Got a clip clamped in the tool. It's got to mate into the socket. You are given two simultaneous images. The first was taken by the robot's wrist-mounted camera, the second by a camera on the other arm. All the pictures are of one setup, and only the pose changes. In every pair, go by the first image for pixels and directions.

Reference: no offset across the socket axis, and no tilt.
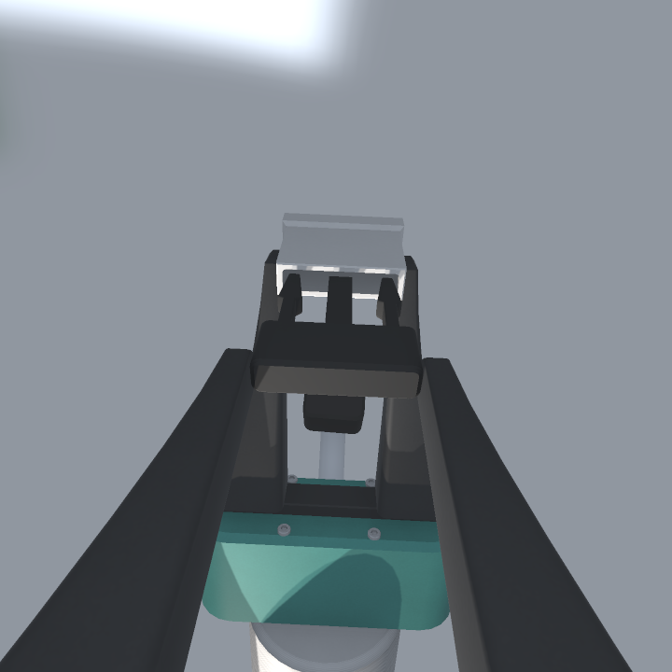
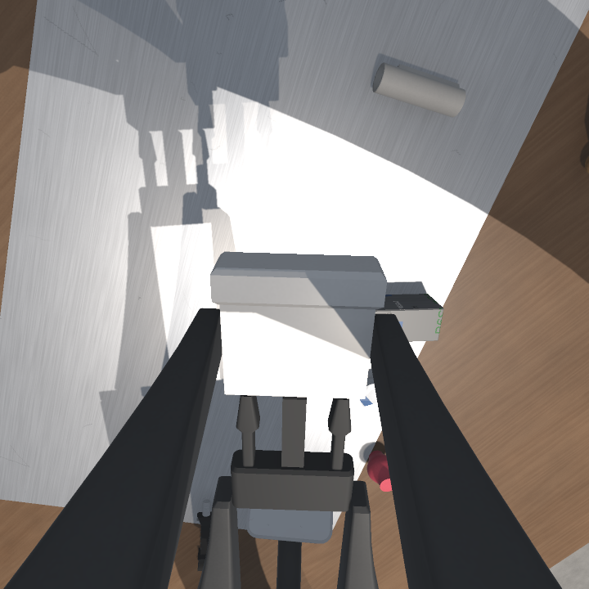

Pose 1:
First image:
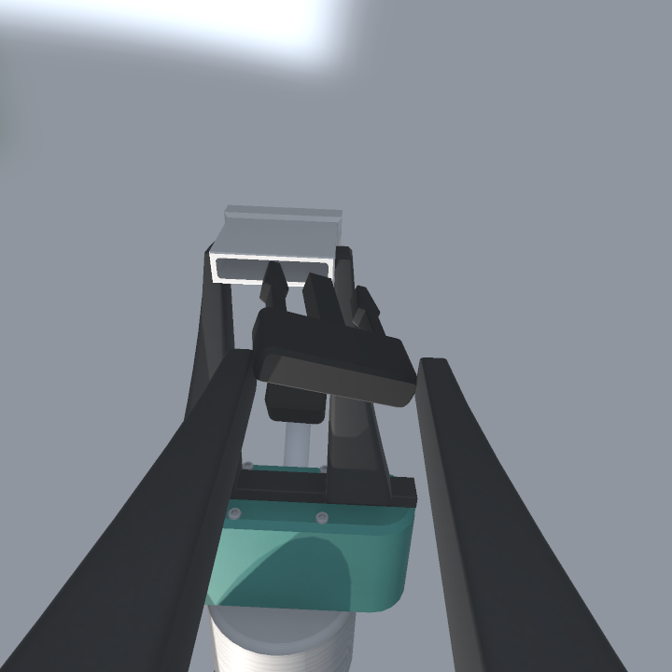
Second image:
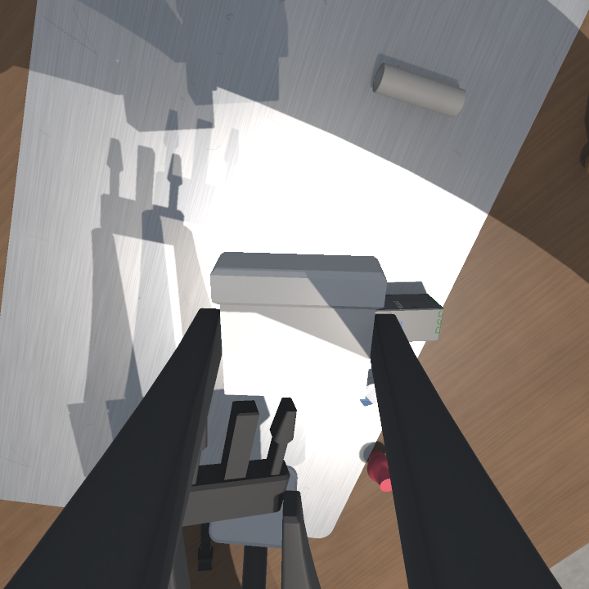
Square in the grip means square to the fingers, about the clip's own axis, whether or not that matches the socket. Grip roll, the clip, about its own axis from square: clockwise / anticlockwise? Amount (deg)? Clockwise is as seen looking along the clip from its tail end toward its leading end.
20° clockwise
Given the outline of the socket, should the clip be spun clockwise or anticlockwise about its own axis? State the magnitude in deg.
20° anticlockwise
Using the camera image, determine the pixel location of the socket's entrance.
x=272, y=270
